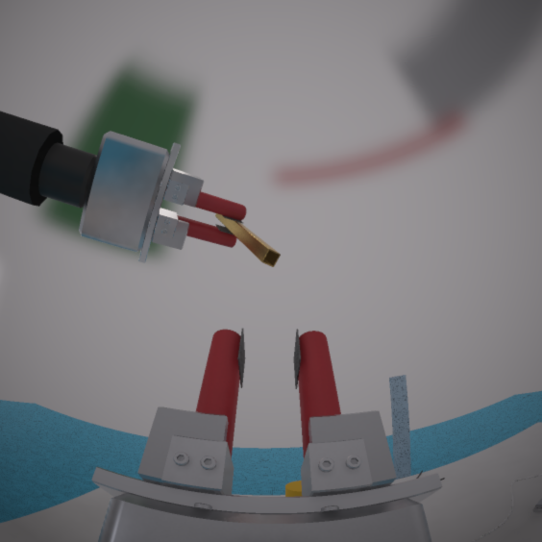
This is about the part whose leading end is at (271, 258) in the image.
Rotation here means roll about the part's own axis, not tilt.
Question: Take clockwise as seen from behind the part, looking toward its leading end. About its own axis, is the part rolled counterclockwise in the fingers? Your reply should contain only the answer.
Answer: yes

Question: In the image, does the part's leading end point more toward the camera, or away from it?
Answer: toward
